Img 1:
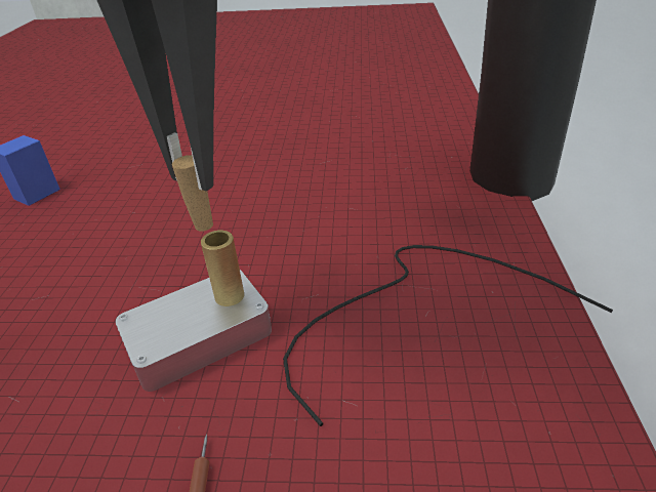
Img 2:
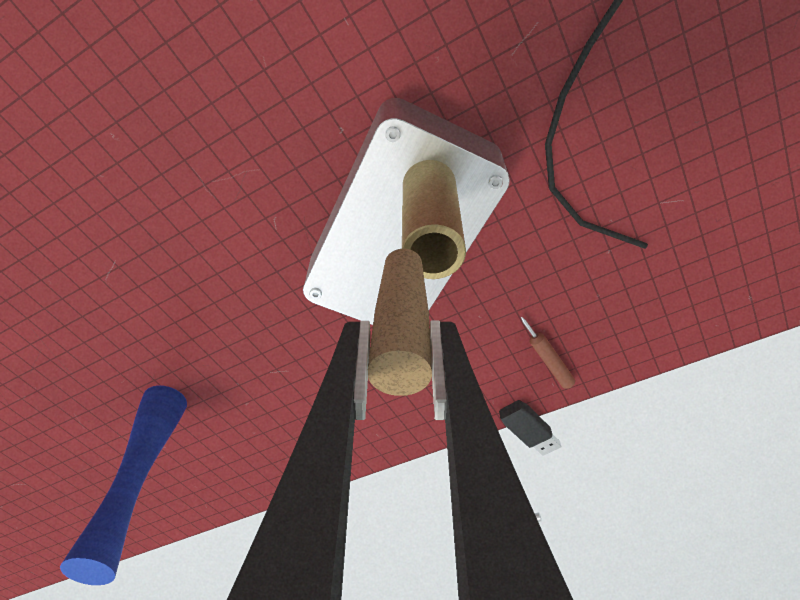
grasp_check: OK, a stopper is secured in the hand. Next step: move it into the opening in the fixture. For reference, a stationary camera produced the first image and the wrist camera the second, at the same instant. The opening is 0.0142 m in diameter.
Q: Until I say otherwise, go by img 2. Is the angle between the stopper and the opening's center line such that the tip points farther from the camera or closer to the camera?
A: Closer

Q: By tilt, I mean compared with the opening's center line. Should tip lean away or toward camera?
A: away

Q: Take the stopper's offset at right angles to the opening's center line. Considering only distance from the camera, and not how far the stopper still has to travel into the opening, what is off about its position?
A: It is too close to the camera

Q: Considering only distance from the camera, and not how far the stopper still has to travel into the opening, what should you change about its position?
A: Move it farther from the camera

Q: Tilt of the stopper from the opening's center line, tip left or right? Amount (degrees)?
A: 1° right

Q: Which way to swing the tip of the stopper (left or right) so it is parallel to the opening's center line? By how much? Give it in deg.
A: 1° left

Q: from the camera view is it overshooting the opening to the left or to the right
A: to the left
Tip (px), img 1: (204, 225)
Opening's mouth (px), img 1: (216, 239)
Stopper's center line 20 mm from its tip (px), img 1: (196, 197)
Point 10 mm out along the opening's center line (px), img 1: (213, 225)
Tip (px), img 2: (403, 264)
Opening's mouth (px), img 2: (433, 253)
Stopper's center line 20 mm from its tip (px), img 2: (401, 309)
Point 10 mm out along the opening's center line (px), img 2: (435, 272)
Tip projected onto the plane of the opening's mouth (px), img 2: (403, 251)
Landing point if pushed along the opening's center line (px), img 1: (206, 234)
